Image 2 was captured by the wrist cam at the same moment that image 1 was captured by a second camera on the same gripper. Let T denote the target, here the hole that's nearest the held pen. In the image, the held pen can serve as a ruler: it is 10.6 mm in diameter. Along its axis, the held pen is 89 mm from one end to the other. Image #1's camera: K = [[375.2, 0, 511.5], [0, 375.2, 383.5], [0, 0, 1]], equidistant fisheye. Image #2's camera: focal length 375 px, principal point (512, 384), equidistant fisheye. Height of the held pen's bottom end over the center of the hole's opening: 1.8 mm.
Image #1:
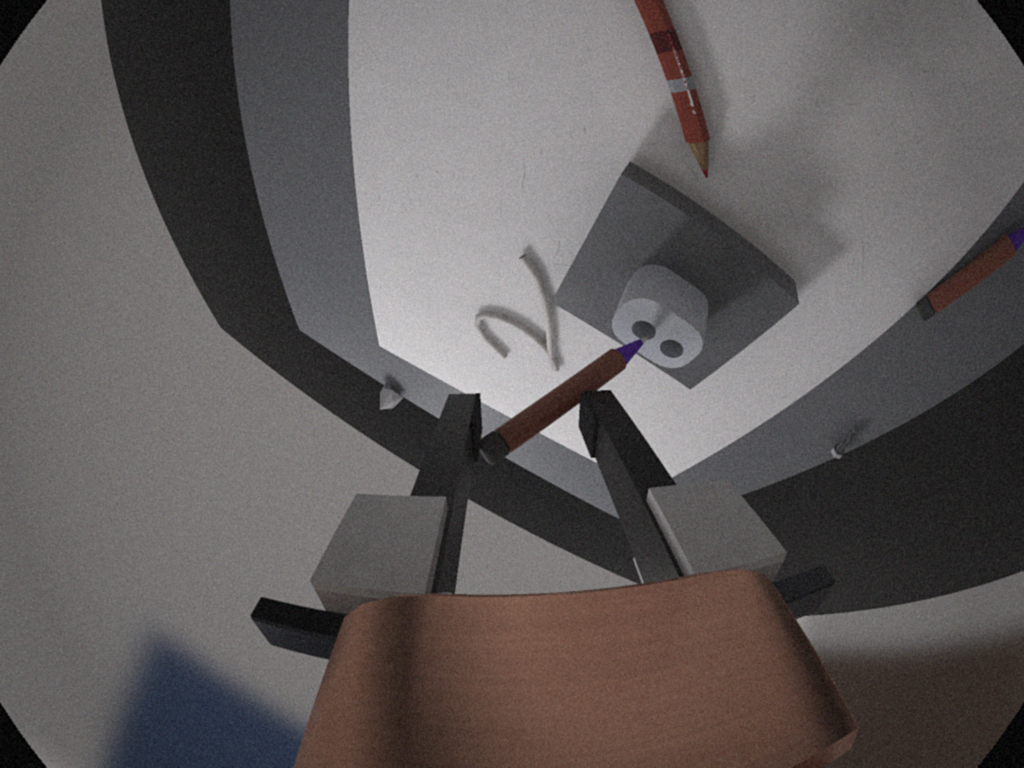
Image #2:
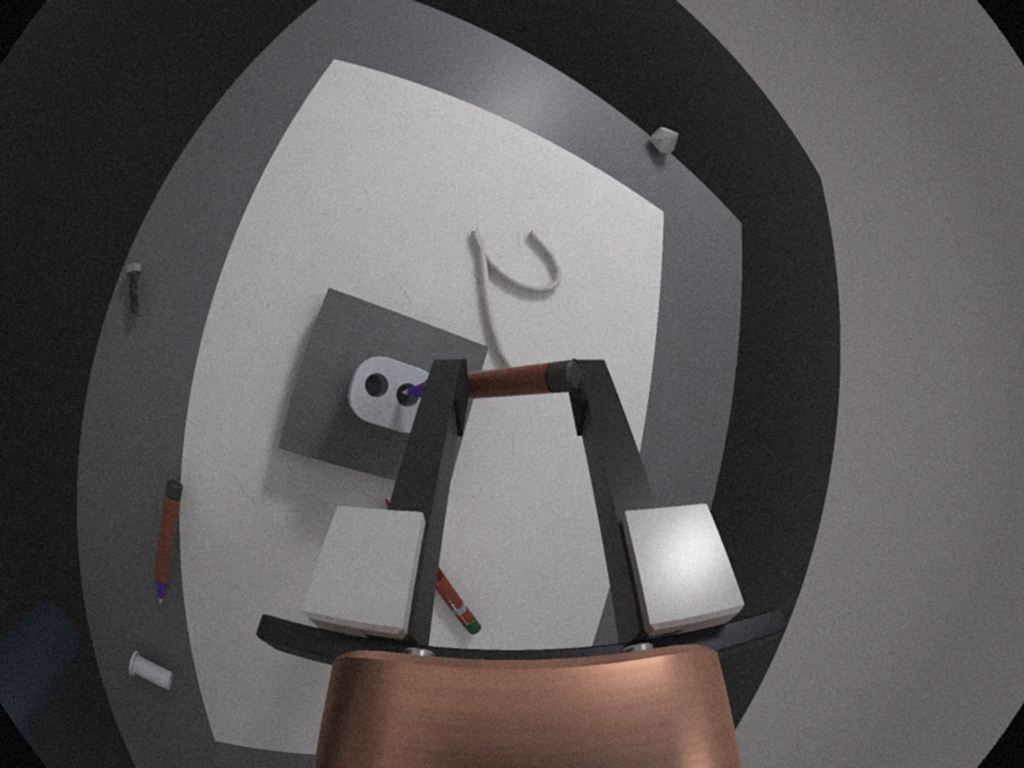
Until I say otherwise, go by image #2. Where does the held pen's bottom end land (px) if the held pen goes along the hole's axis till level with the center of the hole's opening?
(402, 392)
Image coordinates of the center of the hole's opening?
(407, 395)
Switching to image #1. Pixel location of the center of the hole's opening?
(643, 330)
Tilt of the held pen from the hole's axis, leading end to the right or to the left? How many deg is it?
Right, 28°
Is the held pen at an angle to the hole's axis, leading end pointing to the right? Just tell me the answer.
Yes
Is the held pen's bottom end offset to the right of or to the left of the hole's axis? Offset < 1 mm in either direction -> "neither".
Right
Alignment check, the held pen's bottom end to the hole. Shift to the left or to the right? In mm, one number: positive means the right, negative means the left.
-3
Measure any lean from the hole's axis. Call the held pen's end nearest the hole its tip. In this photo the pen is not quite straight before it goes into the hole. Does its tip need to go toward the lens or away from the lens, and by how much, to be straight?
Away from the lens, 3°
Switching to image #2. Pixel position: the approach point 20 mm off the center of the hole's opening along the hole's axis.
(416, 395)
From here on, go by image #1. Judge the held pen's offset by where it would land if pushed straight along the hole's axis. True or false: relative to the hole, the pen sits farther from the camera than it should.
True
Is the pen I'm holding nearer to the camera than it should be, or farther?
It's farther than it should be.
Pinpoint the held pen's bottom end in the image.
(647, 336)
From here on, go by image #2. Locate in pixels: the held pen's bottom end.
(403, 392)
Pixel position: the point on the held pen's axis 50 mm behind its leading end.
(484, 384)
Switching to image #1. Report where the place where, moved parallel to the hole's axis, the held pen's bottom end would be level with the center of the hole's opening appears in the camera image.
(648, 334)
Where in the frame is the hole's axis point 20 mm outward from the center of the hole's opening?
(633, 361)
